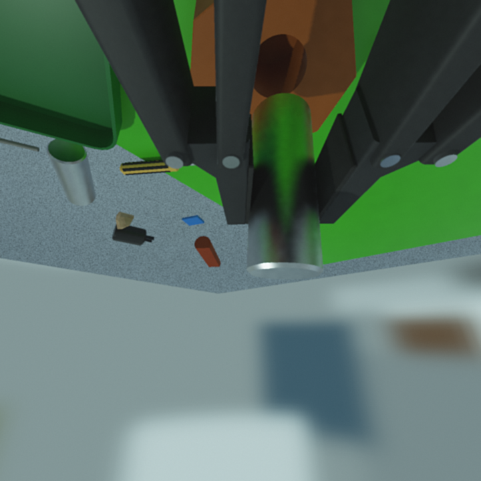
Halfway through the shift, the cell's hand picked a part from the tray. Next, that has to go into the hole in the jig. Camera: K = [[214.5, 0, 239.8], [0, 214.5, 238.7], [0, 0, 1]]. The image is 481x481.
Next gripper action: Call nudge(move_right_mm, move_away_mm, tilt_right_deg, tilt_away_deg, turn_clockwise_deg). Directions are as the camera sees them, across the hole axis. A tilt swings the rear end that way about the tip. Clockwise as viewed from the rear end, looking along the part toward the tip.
nudge(1.5, -5.0, 4, -3, 0)
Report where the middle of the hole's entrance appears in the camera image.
(277, 70)
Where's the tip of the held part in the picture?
(280, 118)
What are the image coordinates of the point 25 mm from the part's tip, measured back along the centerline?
(281, 159)
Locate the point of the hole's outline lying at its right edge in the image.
(307, 60)
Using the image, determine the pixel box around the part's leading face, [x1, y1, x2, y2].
[254, 93, 307, 138]
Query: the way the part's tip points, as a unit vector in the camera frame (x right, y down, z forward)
[0.05, -0.95, 0.32]
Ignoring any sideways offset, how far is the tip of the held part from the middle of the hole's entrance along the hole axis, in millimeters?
31 mm
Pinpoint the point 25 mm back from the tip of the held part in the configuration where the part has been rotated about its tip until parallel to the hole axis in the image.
(285, 156)
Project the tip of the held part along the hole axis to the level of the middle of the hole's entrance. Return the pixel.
(276, 80)
